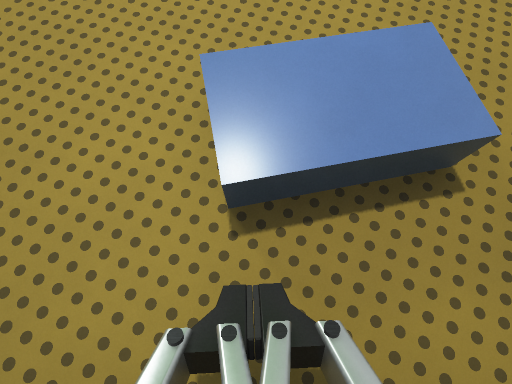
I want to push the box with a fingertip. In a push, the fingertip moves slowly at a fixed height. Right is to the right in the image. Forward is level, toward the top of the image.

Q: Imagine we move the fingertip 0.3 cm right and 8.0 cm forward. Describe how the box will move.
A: It slides, and turns clockwise by about 25° (seen from above).
